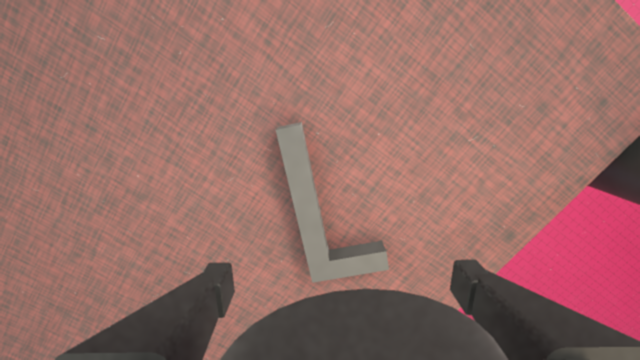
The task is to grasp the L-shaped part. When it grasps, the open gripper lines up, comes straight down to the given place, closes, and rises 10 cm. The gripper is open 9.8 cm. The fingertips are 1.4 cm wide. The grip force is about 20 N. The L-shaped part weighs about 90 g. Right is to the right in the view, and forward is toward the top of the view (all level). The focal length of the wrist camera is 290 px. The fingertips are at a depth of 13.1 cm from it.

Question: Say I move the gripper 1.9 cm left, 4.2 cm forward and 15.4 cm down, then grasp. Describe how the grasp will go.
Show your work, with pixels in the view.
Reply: Open fingertips: (255, 132) and (363, 131)
Their height above the table: 0.8 cm
Way in: clear.
The fingers overlap it by 1.4 cm from their tips.
Width at the pads: 2.2 cm
Once gripped, the pads press on it head-on.
Weight: about 90 g
Center of mass: (321, 221), 9.3 cm horizontally from the middle of where it's gripped
The pads can hold that.
Answer: It's held firmly, and lifts cleanly.

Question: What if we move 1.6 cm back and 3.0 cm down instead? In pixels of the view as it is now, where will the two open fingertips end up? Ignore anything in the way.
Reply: (250, 269) and (424, 267)

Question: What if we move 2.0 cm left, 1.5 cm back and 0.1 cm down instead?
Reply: (193, 303) and (402, 300)
